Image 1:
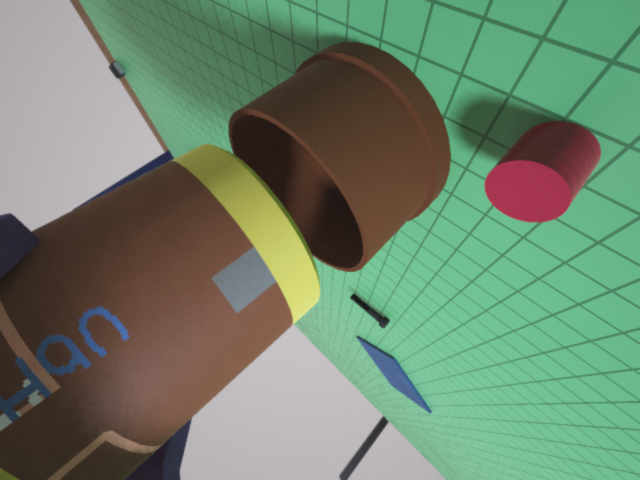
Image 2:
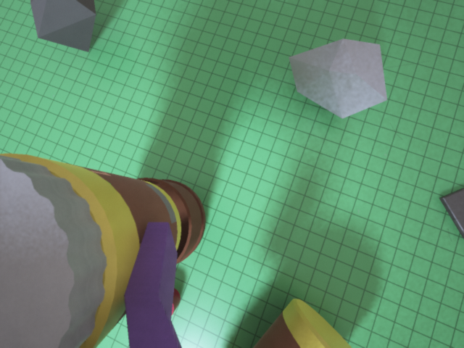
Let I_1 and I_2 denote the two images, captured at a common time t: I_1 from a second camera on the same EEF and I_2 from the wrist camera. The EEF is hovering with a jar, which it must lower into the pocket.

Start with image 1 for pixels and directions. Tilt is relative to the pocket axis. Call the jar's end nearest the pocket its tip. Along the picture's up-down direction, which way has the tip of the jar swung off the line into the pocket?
Downward
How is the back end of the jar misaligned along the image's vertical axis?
Tilted up
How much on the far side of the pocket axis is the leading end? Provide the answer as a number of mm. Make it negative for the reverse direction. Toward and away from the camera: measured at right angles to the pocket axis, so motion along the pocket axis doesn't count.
-0.1
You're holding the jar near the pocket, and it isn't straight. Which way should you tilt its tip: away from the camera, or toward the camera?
toward
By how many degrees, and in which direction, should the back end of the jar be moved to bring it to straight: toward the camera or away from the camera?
3°, away from the camera
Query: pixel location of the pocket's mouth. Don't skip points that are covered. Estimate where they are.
[292, 200]
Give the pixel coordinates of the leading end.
[258, 228]
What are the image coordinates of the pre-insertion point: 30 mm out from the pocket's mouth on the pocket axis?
[228, 253]
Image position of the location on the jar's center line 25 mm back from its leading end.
[197, 271]
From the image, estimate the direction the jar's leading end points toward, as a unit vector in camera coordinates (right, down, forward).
[0.72, -0.56, 0.40]
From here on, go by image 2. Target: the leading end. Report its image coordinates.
[131, 230]
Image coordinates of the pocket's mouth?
[143, 226]
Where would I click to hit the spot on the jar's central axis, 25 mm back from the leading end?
[111, 236]
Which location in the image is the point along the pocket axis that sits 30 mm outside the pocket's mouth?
[119, 233]
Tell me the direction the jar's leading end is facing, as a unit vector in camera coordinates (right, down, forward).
[0.00, 0.14, 0.99]
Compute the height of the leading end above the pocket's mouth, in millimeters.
16.5
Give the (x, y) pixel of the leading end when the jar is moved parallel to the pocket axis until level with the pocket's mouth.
[143, 226]
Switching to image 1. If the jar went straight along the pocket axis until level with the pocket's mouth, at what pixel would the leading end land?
[292, 200]
